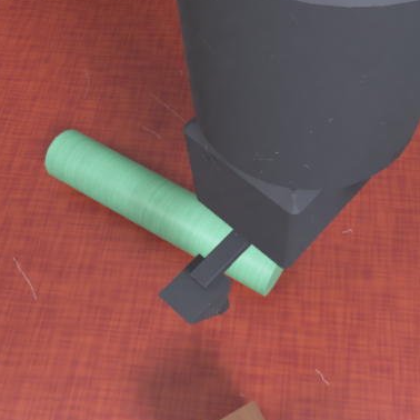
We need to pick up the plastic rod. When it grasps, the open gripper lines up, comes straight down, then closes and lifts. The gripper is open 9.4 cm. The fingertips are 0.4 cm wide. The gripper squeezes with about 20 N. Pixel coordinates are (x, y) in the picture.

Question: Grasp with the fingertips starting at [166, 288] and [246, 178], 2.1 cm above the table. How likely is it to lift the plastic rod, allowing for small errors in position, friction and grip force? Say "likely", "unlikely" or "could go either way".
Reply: likely
